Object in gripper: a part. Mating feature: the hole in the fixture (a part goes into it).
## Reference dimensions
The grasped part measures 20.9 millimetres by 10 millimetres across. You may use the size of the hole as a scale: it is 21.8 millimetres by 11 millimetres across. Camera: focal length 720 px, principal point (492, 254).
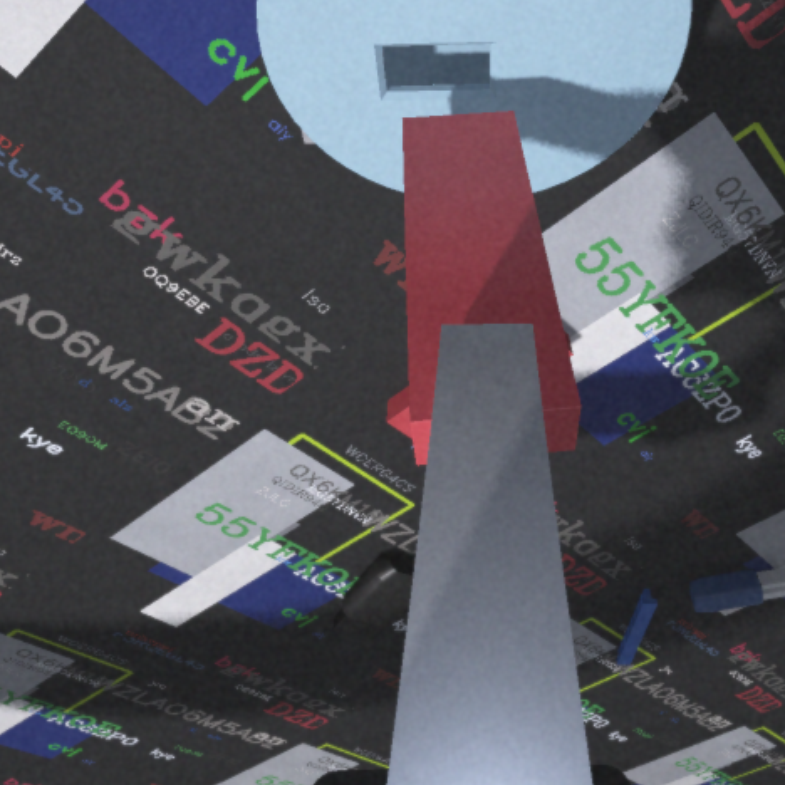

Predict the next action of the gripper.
Swing the part's tail end 5.2° away from the camera, pivoting on its tip. Shift the part 4 mm left and 2 mm towards the camera. Then slide it straight in.
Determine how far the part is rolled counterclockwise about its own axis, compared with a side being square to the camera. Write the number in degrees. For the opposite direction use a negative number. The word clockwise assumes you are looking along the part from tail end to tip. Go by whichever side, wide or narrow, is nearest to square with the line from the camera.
-3.7
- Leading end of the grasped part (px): (459, 136)
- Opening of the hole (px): (437, 72)
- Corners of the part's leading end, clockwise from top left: (402, 117), (513, 110), (513, 153), (406, 161)
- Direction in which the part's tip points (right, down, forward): [-0.10, -0.69, 0.72]
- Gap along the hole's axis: 18 mm
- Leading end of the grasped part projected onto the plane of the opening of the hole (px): (455, 81)
